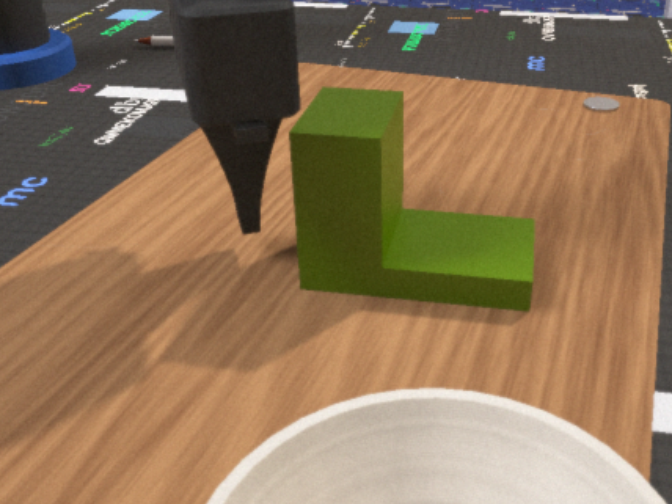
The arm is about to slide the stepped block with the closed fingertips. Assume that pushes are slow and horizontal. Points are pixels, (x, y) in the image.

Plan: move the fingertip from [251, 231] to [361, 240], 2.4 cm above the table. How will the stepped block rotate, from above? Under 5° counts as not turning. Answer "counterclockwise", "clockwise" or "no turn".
counterclockwise
